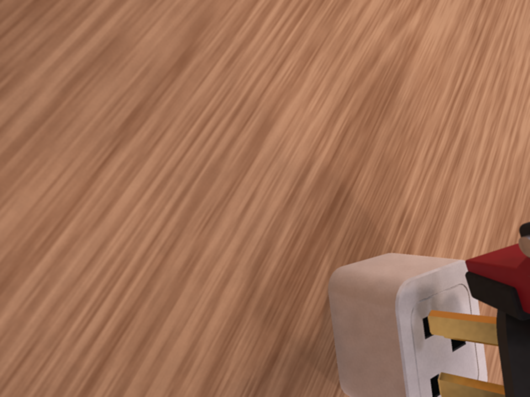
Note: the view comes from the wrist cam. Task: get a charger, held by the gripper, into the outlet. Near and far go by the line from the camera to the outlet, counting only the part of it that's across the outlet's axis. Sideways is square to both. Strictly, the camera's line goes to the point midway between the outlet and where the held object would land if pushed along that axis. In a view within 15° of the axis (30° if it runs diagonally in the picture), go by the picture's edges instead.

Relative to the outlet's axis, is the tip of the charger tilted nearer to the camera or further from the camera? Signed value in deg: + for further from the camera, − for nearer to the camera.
-19
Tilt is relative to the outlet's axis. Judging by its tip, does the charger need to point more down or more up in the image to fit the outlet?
up
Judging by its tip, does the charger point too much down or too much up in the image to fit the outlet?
down
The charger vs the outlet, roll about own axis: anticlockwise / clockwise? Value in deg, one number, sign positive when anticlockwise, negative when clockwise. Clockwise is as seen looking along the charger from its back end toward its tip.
7
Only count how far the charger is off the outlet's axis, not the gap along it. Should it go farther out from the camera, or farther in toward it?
Farther out from the camera, 14.1 mm.
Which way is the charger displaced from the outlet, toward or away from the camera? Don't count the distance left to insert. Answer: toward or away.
toward
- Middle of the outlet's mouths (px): [447, 347]
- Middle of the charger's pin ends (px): [440, 337]
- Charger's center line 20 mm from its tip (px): [512, 349]
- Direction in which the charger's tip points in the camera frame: [-0.77, 0.09, 0.63]
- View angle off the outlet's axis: 60 degrees
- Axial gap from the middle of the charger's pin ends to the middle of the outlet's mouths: 5.3 mm
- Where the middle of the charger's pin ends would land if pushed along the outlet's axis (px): [426, 333]
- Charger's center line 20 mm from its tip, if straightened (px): [505, 358]
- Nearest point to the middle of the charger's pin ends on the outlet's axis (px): [461, 352]
